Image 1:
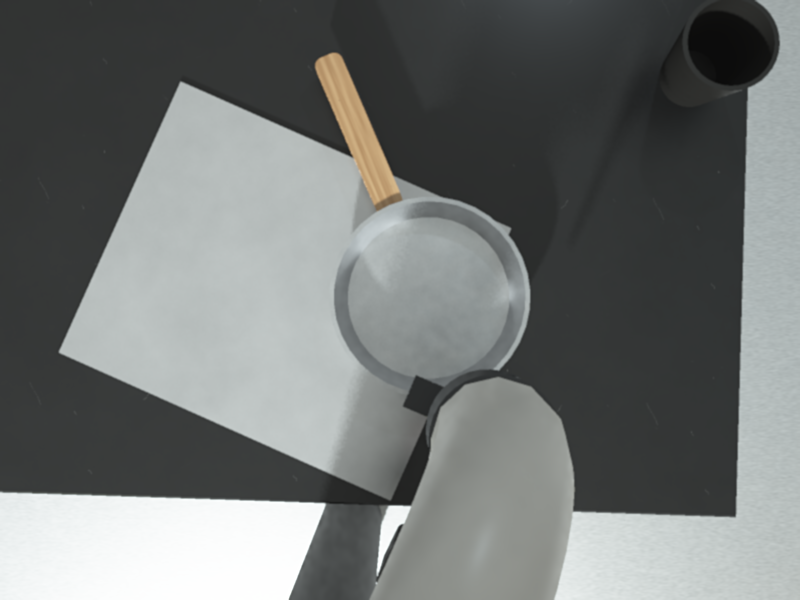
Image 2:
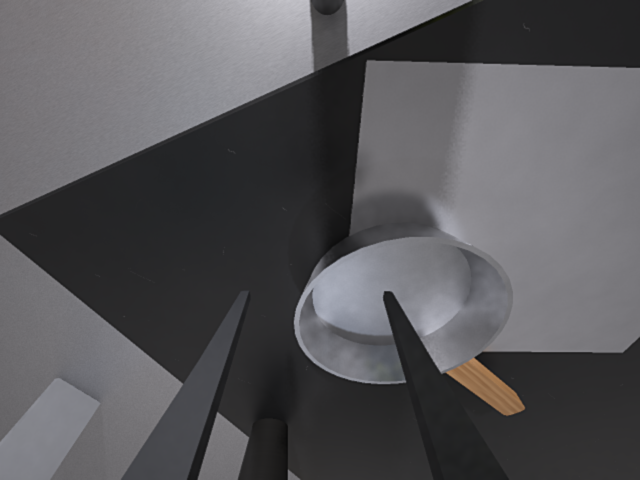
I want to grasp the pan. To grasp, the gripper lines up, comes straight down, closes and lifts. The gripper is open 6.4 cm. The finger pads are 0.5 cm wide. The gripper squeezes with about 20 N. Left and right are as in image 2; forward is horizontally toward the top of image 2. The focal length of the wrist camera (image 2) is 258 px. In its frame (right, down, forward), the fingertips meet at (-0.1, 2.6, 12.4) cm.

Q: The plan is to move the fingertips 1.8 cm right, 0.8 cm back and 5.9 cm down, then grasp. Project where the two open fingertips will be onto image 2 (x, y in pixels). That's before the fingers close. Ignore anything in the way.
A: (296, 240) and (389, 241)

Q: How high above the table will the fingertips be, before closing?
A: 0.8 cm

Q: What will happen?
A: It swings in the fingers, since they grip too far from its center of mass.
